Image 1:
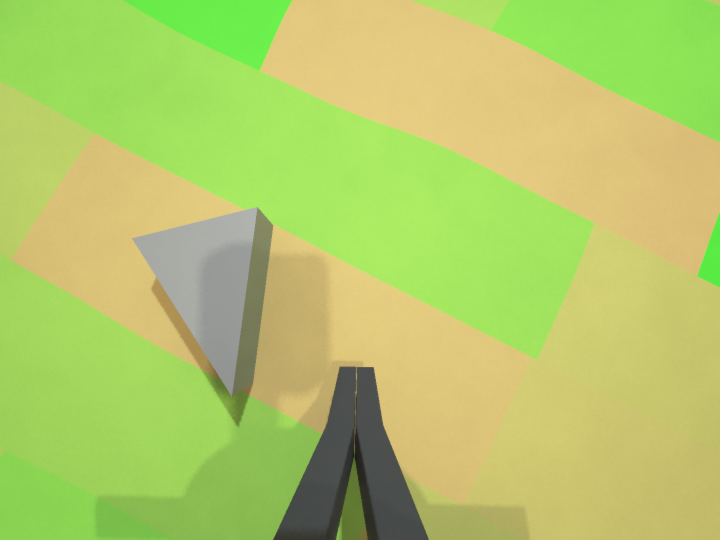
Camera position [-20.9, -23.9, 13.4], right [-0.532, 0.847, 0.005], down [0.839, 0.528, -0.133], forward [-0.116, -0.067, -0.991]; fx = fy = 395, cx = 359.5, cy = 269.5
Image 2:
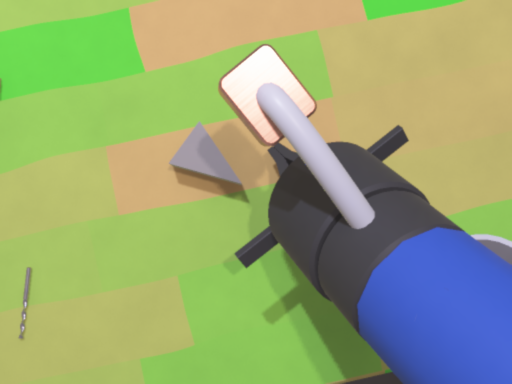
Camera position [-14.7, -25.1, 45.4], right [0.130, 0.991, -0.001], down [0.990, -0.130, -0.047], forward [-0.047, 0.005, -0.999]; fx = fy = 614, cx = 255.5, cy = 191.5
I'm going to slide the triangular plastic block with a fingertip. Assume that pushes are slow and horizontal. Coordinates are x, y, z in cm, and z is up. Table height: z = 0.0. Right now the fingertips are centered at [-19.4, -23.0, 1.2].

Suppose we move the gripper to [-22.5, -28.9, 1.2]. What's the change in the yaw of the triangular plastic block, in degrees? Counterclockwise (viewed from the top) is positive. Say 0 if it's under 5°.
19

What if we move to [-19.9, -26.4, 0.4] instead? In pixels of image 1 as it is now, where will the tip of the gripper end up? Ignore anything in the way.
[277, 308]
